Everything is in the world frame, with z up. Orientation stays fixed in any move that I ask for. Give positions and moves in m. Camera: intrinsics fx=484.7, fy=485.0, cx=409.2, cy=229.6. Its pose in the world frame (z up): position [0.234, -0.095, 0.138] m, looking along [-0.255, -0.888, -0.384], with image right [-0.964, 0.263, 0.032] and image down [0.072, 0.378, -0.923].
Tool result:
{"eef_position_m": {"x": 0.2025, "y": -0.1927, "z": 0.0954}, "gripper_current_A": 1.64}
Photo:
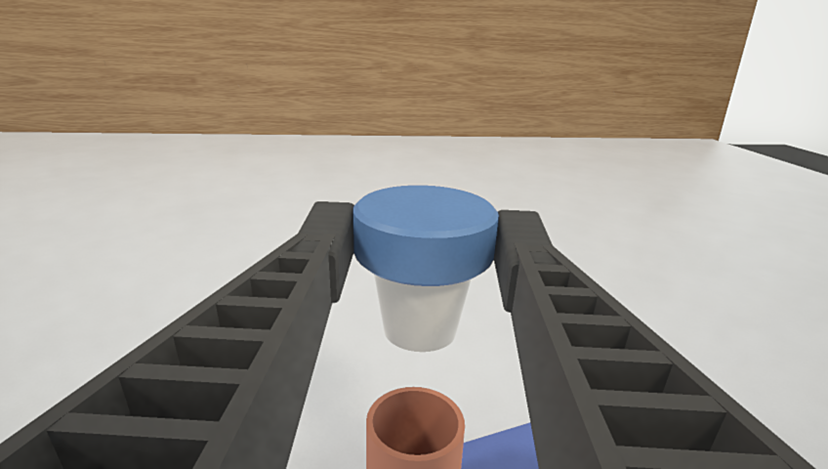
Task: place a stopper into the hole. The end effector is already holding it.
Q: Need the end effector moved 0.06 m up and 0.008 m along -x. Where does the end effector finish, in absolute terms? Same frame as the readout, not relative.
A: {"x": 0.1945, "y": -0.1927, "z": 0.1554}
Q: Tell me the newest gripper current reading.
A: 1.64 A
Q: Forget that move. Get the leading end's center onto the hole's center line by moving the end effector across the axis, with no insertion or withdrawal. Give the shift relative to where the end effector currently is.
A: {"x": 0.0000, "y": 0.0000, "z": 0.0000}
